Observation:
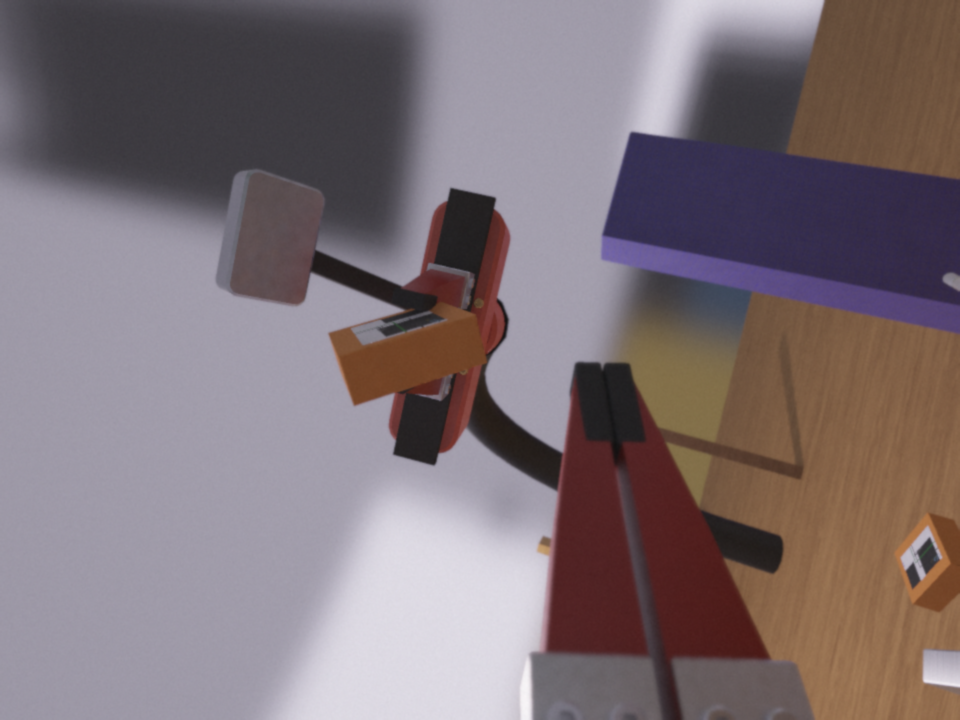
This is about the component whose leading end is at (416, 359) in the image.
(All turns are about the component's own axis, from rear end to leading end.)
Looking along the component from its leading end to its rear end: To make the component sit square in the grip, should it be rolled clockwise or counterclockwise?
Clockwise
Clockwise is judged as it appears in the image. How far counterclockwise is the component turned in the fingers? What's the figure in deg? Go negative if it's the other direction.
27
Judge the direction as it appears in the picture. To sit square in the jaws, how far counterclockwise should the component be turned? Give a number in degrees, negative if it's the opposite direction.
-27
